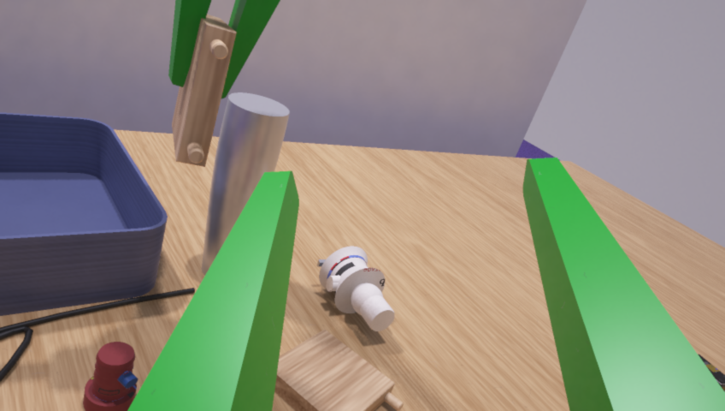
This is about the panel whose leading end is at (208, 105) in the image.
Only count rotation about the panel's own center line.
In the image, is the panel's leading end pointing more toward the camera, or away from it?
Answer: Toward

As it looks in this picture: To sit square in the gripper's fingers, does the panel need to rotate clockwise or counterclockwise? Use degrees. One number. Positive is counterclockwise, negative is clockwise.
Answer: -4

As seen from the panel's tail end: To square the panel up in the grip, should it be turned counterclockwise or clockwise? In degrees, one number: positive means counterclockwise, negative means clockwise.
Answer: +4

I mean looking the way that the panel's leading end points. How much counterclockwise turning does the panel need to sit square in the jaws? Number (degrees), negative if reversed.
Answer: +4

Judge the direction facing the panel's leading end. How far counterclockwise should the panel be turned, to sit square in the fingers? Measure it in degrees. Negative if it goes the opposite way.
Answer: -4
